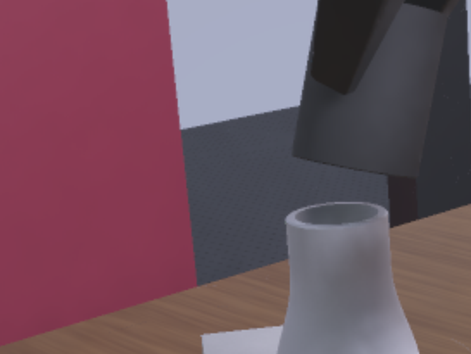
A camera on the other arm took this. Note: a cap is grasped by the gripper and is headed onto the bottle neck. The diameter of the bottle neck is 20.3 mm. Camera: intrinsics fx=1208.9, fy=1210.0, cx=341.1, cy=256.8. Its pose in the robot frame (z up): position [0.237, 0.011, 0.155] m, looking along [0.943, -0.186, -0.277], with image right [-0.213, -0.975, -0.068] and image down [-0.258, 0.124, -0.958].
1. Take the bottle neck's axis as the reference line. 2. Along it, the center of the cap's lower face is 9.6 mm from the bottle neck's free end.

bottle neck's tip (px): [336, 213]
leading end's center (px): [354, 166]
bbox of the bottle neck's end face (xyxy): [287, 201, 385, 226]
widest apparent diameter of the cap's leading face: 128 px
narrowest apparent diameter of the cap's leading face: 6 px
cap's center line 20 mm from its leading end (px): [372, 63]
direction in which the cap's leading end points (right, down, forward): [-0.18, 0.98, 0.12]
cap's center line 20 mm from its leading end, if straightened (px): [347, 63]
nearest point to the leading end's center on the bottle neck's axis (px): [333, 166]
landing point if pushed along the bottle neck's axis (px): [357, 214]
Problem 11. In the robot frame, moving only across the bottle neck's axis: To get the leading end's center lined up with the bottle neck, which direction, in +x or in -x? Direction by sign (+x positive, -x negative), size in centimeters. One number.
0.28
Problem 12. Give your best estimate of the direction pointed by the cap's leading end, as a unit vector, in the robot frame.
[-0.10, 0.27, -0.96]
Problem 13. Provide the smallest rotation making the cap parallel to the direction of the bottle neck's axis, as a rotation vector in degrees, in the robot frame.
[-16, -6, 0]
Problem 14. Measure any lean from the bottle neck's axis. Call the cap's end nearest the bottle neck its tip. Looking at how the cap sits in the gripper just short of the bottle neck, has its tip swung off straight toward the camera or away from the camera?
Its tip has swung 9° toward the camera.
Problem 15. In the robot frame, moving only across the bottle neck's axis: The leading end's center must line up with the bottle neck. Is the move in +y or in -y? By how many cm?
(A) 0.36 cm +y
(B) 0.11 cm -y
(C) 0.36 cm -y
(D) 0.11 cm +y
A
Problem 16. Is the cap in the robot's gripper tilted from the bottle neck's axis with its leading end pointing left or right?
left
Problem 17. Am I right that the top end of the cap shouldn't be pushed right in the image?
Yes
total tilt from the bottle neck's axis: 17°
